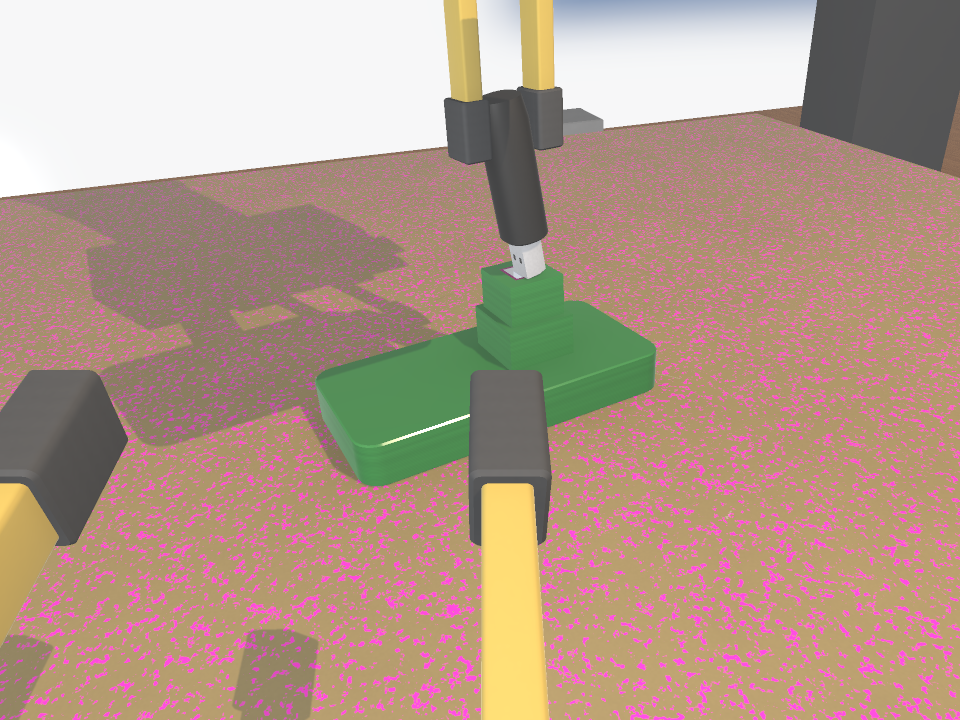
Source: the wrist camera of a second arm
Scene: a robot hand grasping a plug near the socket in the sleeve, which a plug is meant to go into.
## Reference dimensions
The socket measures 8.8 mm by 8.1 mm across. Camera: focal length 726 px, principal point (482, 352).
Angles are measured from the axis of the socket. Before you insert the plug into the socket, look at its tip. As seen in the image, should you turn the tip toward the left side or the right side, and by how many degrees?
The left side, 8 degrees

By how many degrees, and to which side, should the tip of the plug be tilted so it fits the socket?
8° to the left

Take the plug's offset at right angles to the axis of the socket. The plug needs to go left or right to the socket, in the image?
Left

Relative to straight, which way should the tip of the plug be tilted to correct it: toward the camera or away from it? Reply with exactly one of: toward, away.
toward

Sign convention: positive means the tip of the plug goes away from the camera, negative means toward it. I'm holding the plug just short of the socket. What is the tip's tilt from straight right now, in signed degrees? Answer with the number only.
5

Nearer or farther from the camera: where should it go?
farther

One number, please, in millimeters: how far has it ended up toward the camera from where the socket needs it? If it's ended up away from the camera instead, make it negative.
+1.9 mm
